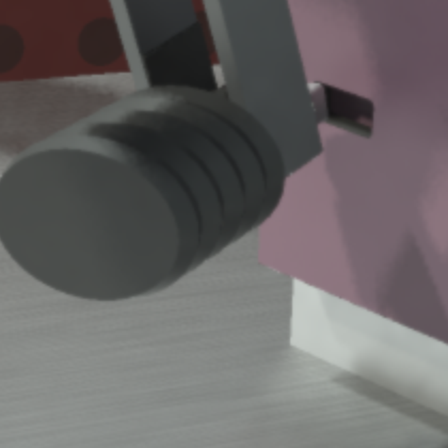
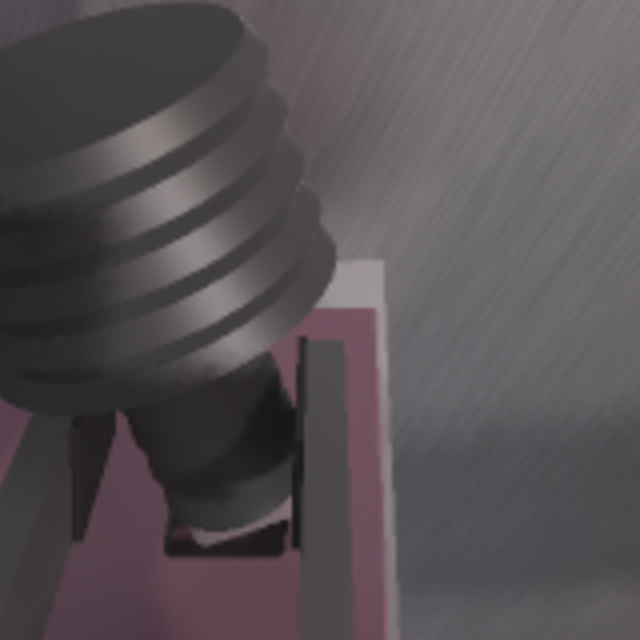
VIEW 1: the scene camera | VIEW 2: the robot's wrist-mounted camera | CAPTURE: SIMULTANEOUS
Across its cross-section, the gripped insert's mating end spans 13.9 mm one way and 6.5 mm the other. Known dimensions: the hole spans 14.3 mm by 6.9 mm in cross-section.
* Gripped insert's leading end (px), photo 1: (292, 100)
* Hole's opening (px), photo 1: (342, 109)
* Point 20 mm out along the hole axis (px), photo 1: (256, 133)
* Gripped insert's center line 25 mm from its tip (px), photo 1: (209, 150)
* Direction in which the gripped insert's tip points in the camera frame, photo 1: [0.42, -0.34, 0.84]
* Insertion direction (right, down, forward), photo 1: [0.62, -0.22, 0.75]
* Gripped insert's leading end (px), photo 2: (254, 505)
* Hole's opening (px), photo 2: (226, 530)
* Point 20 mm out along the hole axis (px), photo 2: (213, 422)
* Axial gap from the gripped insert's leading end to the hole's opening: 8.2 mm
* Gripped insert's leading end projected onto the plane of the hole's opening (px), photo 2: (258, 547)
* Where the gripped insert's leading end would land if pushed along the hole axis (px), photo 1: (326, 91)
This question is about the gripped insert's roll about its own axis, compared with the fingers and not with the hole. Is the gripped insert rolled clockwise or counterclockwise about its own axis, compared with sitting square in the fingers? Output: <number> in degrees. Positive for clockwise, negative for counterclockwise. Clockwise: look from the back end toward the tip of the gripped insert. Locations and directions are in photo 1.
-11
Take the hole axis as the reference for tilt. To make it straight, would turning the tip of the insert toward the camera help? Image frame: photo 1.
Yes
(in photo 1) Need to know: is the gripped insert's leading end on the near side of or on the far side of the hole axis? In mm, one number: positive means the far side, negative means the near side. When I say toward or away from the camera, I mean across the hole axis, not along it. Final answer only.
2.6
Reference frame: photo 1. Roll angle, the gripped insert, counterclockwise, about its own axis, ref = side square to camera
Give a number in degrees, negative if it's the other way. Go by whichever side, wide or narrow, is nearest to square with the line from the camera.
-26
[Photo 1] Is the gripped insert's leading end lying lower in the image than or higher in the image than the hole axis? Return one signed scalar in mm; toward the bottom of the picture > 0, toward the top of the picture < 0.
-3.6
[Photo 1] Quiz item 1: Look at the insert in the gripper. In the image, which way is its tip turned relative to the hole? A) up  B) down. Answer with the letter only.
A
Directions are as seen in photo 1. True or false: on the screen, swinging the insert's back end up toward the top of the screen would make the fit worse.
False
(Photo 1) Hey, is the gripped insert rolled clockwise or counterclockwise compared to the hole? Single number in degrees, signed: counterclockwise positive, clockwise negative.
12
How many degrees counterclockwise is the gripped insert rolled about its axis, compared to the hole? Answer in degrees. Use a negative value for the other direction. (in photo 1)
12
